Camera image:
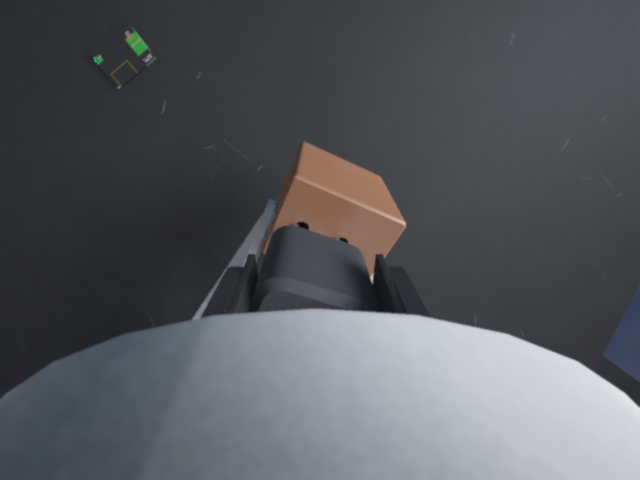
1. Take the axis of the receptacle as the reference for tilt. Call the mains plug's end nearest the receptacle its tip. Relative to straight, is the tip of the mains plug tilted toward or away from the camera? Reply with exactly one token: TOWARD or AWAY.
AWAY
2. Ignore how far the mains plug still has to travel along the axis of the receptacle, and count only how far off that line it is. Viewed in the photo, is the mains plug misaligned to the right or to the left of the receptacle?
Left
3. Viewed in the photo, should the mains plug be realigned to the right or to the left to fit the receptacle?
Right
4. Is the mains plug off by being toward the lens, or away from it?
Toward the lens, 1 mm.
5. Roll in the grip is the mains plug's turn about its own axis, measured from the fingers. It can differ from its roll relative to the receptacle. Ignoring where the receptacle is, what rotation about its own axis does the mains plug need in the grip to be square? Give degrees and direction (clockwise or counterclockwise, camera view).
21° counterclockwise
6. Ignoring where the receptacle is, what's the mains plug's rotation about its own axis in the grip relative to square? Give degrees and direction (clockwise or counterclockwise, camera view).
21° clockwise
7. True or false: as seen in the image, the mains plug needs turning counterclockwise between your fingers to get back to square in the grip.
True
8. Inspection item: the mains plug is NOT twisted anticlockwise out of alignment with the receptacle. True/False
False
